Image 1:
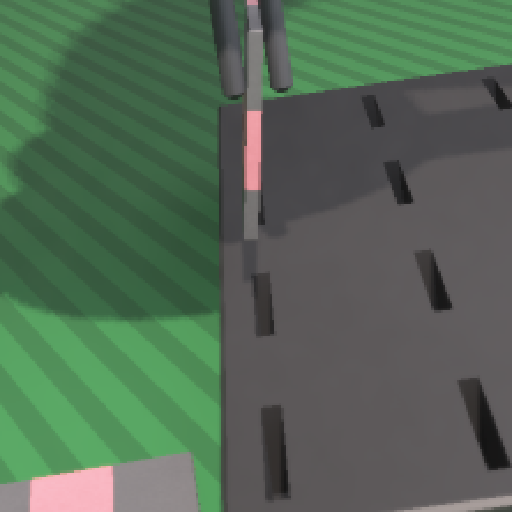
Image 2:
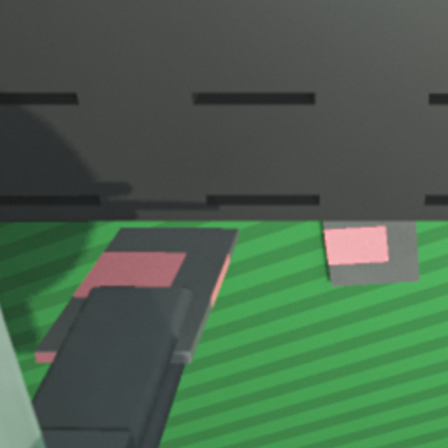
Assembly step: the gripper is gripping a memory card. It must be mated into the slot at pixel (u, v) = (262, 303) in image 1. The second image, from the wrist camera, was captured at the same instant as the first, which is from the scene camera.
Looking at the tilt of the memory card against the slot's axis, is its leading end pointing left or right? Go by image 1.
left

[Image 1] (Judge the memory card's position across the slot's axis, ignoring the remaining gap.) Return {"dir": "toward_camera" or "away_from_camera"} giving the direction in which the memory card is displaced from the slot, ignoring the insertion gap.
{"dir": "away_from_camera"}

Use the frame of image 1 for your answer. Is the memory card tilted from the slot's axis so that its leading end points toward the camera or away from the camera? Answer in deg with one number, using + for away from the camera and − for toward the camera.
-1

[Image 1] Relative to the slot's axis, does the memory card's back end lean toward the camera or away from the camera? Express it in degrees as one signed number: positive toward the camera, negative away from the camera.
-1

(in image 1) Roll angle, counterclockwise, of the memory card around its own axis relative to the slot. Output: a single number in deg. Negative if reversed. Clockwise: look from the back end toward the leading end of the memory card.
0
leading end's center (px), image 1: (249, 216)
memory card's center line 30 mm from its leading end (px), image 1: (253, 27)
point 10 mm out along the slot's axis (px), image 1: (253, 241)
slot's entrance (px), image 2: (263, 200)
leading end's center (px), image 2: (180, 231)
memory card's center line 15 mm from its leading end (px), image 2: (153, 282)
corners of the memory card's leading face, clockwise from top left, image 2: (121, 226), (238, 227), (239, 236), (122, 235)
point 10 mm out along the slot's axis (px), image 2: (254, 234)
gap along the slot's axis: 9 mm
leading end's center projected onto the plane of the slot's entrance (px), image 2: (192, 202)
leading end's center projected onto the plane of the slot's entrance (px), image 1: (257, 267)

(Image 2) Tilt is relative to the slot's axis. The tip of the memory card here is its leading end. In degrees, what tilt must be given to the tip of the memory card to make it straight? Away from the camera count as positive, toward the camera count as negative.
-9°

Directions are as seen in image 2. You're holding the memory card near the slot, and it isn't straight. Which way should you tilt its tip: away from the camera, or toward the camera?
toward
